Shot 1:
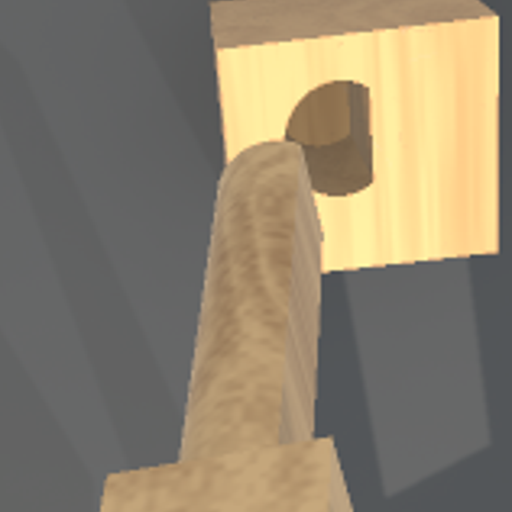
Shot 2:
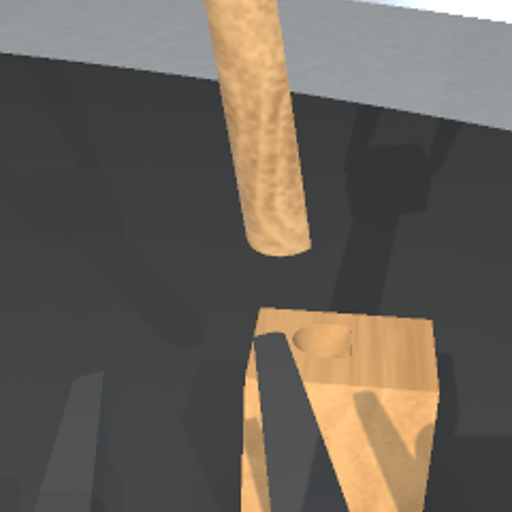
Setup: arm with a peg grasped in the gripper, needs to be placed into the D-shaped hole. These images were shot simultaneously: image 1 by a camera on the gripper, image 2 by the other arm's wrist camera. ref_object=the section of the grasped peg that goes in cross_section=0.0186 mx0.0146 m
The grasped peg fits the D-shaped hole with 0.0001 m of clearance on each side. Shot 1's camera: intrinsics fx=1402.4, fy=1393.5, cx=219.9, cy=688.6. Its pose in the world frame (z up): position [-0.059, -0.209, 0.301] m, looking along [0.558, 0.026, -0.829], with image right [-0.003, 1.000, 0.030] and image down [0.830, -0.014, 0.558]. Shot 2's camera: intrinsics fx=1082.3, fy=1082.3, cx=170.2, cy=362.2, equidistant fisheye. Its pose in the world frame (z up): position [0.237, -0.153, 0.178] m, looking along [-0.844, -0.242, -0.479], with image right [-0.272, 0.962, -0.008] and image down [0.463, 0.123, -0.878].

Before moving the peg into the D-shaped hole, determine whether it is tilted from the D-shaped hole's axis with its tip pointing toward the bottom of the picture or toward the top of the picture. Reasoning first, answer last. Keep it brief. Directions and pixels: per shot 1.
Tip at (278, 194)
50 mm back along its center line: (259, 400)
If it were straight, that would be at (304, 300)
The difference has a component of 105.6 px toward the bottom of the picture
At about 7.58 px/mm, that's 105.6 / 7.58 = 13.9 mm
Its rear end leans asin(13.9 / 50) = 16° that way, so its tip points toward the top of the picture
So: Up
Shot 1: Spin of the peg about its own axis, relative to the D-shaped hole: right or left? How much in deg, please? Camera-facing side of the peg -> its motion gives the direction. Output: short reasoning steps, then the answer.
Across its tip, its midline runs from (237, 203) to (320, 185)
Matched to the D-shaped hole, that would run from (236, 197) to (321, 192)
So it's rolled about 10° left
So: 10° left
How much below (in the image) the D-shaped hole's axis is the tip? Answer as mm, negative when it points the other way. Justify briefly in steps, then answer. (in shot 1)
Tip at (278, 194), D-shaped hole at (339, 139)
Gap along the axis ≈ 28.0 mm
Pushed straight in, it lands at (268, 151)
Its miss has a component of 11.1 px toward the bottom of the picture
Scale that way ≈ 6.16 px/mm
Offset = 11.1 / 6.16 = 1.8 mm
So: 1.8
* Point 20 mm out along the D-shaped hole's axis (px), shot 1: (352, 168)
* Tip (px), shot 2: (285, 234)
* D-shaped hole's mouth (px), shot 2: (329, 340)
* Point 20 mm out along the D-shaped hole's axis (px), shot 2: (334, 267)
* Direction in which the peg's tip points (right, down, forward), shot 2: [0.18, 0.72, 0.67]
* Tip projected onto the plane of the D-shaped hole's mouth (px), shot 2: (281, 338)
